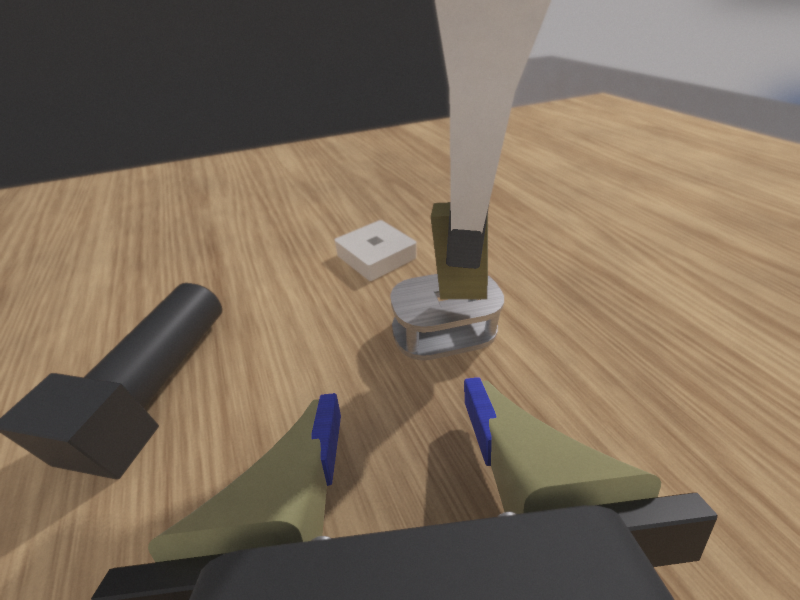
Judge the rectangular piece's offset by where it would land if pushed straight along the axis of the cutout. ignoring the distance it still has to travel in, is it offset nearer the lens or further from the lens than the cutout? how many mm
nearer the lens, 7.1 mm
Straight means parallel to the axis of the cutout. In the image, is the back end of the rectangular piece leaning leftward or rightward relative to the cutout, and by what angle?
Leftward, 7°
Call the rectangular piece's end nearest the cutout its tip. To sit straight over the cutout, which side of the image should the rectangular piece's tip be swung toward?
Left
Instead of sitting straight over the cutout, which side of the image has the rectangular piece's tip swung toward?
Right
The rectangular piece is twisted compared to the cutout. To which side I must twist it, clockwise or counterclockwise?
Counterclockwise
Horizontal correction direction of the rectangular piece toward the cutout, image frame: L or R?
L
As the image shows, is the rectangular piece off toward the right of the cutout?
Yes
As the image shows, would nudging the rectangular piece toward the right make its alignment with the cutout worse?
Yes
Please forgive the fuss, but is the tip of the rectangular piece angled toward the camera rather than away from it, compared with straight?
No
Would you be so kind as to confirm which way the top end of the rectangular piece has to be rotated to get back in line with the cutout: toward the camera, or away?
Away
